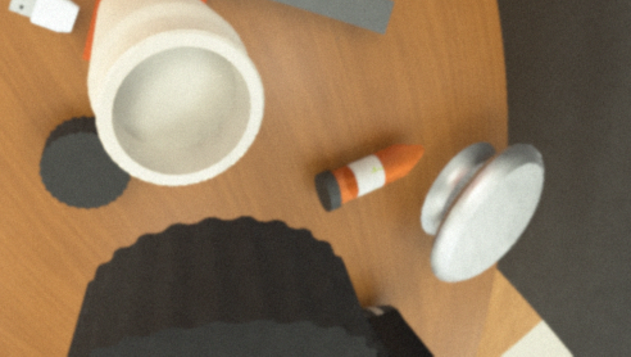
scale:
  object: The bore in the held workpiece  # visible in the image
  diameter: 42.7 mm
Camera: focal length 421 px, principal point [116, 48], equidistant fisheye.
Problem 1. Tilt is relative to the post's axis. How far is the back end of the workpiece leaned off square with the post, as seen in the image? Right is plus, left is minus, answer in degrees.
-9°
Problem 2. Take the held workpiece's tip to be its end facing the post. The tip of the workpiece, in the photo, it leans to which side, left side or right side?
right
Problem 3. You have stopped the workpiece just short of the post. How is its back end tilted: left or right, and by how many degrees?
Left, 9°
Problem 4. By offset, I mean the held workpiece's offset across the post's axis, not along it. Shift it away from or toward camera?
Toward
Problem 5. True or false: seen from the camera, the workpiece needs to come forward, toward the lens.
True
